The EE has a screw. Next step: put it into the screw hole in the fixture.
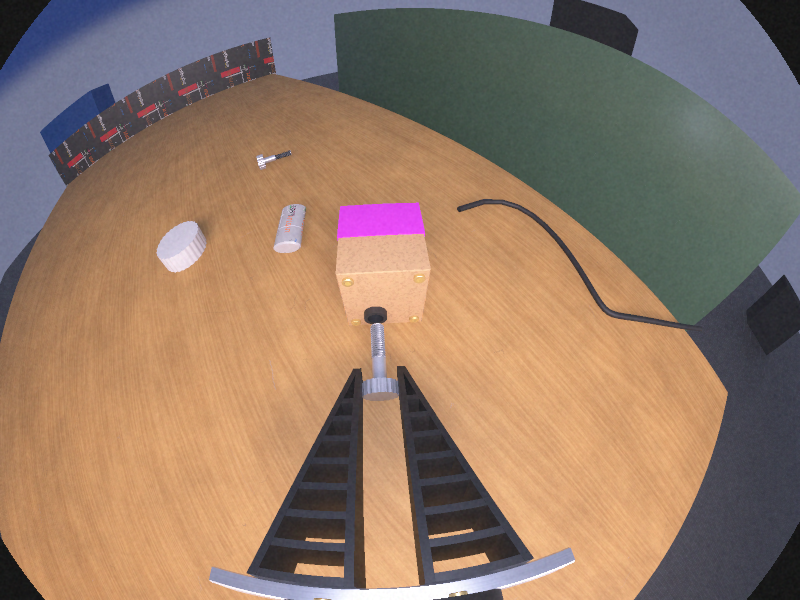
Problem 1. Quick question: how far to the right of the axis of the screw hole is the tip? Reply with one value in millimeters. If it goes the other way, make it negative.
+1
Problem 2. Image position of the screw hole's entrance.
[375, 318]
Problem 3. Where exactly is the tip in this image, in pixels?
[377, 326]
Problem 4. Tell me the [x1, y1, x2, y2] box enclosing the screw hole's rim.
[367, 314, 383, 322]
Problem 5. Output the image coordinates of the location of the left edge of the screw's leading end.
[370, 326]
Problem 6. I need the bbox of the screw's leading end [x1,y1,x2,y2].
[370, 322, 383, 329]
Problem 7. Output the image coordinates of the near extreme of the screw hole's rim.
[375, 314]
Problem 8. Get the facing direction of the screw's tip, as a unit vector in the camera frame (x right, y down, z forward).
[-0.07, -0.83, 0.55]
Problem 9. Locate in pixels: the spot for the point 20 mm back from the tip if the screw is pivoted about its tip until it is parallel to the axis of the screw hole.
[378, 358]
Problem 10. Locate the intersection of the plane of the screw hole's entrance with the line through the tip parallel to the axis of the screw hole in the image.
[376, 318]
